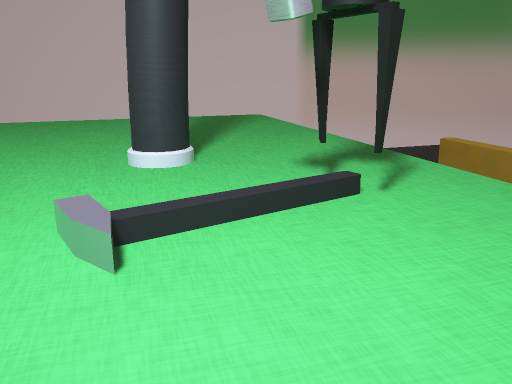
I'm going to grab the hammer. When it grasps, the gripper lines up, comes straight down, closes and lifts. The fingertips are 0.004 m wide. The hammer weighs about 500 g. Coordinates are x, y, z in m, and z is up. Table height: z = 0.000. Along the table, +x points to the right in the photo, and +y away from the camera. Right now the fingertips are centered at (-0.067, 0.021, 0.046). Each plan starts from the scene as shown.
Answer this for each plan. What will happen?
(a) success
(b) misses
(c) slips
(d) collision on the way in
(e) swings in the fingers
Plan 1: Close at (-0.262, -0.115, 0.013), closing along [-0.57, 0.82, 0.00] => a
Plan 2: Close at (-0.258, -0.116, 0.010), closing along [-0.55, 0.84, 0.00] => a
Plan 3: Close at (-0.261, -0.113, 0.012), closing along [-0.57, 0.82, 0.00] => a
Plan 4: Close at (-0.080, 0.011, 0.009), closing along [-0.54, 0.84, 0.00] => e
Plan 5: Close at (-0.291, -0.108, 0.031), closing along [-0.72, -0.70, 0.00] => b
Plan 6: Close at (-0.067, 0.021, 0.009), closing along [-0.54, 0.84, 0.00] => e
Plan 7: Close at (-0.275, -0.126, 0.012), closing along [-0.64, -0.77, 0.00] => d
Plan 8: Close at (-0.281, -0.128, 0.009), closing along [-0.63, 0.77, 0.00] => d
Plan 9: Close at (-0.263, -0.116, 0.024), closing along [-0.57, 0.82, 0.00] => b
